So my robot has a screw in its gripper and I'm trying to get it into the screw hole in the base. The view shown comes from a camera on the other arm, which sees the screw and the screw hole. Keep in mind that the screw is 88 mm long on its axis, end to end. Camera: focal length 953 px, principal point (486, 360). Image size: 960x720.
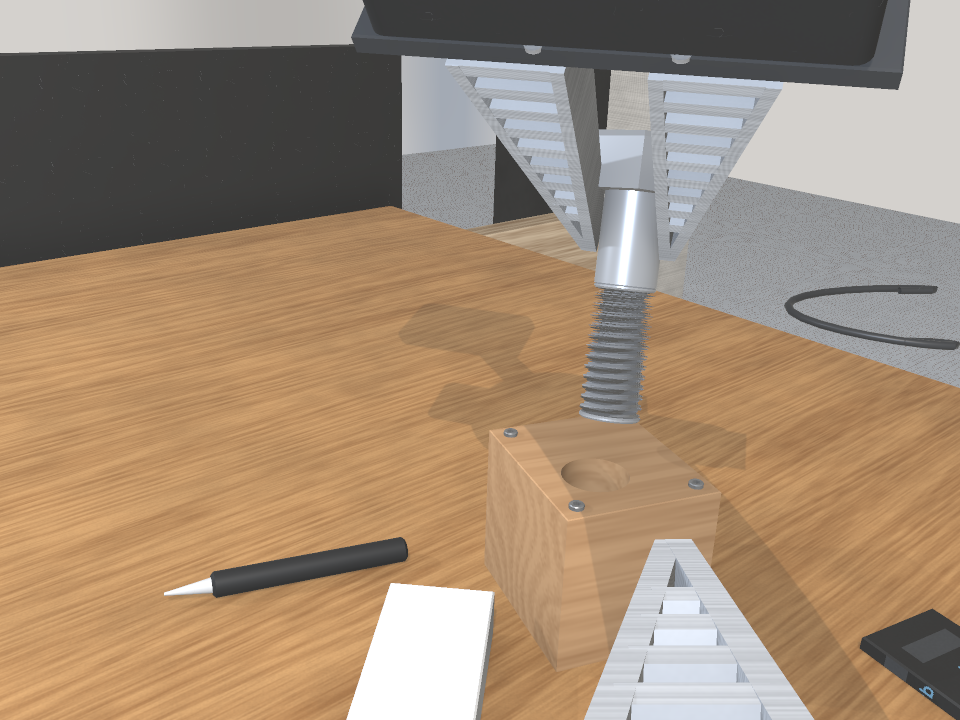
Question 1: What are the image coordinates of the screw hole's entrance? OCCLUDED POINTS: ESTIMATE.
(595, 474)
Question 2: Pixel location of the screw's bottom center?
(608, 418)
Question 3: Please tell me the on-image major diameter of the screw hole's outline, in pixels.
69 px
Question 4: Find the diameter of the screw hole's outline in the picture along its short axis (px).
33 px
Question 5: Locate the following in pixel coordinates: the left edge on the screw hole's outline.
(561, 471)
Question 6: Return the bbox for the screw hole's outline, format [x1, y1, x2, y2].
[561, 458, 629, 492]
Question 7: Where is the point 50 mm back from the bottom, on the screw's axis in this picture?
(628, 260)
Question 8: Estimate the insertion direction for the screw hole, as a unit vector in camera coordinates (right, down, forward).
[-0.03, 0.93, 0.38]
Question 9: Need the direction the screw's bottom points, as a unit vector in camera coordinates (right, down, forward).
[-0.11, 0.99, 0.10]
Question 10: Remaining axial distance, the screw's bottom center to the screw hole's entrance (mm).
12.8 mm
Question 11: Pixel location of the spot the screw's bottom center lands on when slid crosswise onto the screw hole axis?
(598, 437)
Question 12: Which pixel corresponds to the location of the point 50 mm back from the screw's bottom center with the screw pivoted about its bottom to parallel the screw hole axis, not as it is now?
(622, 266)
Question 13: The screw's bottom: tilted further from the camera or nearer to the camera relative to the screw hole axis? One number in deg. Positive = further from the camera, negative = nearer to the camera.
-17
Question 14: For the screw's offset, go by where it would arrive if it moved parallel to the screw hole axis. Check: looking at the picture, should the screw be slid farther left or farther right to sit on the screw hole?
Farther left
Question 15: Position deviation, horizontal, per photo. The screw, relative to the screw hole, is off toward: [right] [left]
Right
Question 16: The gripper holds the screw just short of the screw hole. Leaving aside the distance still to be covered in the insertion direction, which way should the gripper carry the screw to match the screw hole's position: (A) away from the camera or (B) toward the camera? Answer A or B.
B
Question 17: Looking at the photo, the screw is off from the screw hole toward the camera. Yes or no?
No
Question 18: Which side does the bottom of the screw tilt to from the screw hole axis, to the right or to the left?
left
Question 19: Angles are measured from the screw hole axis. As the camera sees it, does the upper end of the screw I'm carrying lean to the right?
Yes
